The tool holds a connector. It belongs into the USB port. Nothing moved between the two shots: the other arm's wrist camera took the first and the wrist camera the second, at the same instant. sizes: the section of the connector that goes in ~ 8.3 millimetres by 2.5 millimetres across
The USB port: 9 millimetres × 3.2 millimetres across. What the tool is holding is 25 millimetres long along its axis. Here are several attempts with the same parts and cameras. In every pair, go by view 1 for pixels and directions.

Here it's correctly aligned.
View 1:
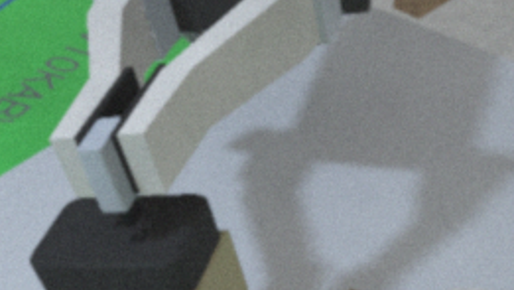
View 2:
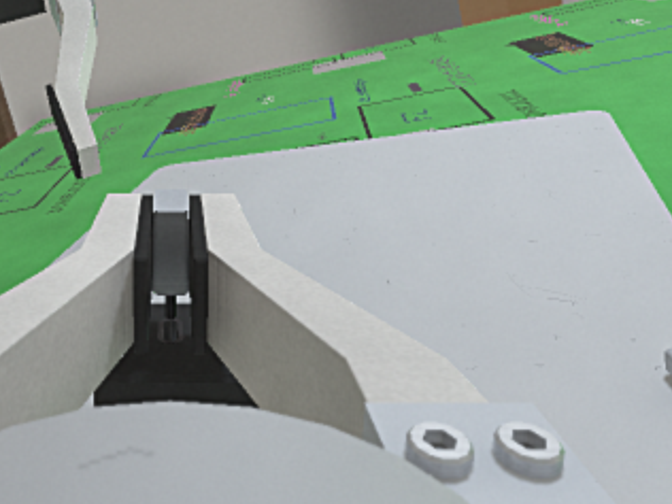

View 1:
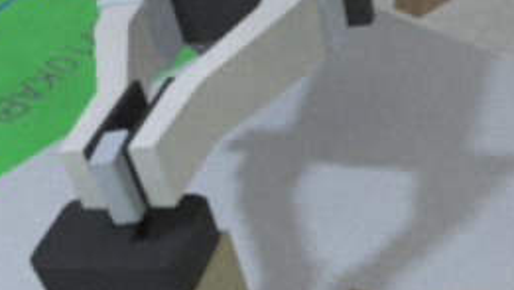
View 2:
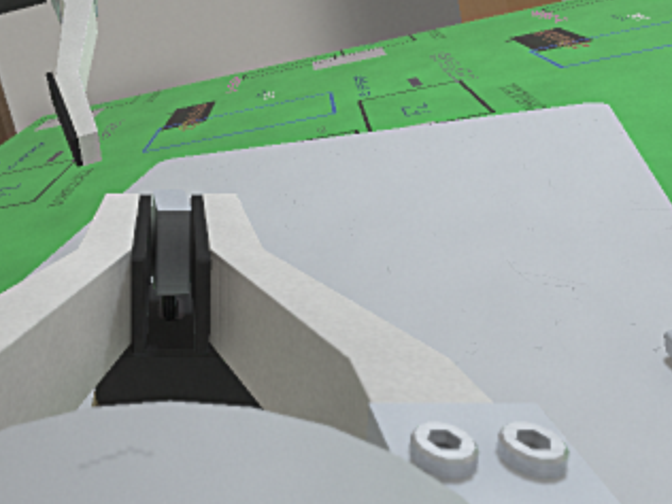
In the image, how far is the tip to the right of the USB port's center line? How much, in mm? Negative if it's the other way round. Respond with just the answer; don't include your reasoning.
1.4
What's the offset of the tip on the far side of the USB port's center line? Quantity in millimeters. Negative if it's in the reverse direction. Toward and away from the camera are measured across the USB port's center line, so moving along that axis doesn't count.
0.8
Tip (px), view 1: [144, 227]
